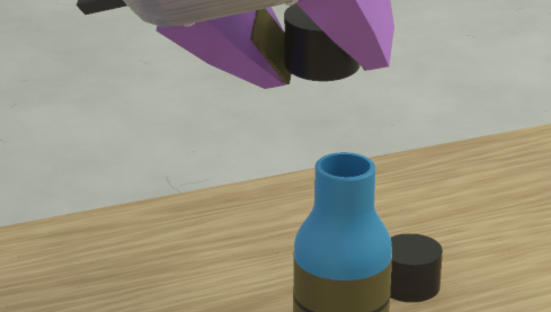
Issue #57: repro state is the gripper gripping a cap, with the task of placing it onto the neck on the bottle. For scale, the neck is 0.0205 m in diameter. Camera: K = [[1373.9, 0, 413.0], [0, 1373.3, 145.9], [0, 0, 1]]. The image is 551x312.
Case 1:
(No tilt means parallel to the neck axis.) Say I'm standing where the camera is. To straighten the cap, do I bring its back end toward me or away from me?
Away

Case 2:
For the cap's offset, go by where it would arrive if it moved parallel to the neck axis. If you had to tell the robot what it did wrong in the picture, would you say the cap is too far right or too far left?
I'd say it's too far left.

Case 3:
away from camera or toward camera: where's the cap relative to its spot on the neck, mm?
away from camera, 7.1 mm

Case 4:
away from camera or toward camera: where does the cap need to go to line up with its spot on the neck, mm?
toward camera, 7.1 mm

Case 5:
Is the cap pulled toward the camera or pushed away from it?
pushed
